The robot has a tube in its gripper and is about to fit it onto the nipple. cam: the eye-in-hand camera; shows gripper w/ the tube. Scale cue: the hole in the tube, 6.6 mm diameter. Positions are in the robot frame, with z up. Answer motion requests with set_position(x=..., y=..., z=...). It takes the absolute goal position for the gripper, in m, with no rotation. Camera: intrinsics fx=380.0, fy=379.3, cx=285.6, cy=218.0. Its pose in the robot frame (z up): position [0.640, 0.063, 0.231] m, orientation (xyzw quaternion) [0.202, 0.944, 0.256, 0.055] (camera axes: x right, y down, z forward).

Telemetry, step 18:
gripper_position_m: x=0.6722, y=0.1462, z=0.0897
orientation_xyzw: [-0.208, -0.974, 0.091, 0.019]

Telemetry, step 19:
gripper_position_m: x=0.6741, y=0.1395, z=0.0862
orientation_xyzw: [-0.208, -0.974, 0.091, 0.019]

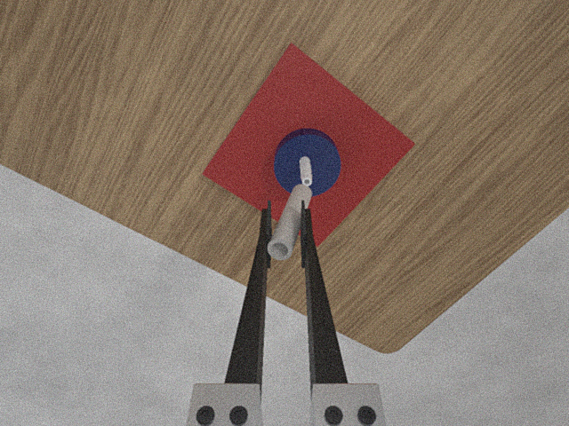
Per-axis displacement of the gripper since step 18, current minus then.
x=0.0019, y=-0.0067, z=-0.0035
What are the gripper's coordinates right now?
x=0.6741, y=0.1395, z=0.0862
